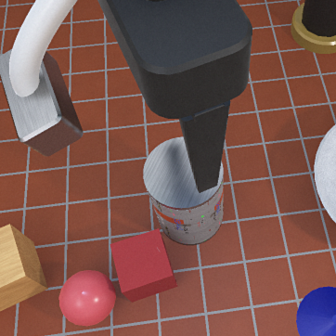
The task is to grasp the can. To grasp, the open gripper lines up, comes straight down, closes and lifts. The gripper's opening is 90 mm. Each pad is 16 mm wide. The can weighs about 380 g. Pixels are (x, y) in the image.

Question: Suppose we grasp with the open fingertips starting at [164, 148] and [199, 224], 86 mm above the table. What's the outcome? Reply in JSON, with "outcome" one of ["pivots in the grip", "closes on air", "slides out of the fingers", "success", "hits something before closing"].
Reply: {"outcome": "success"}
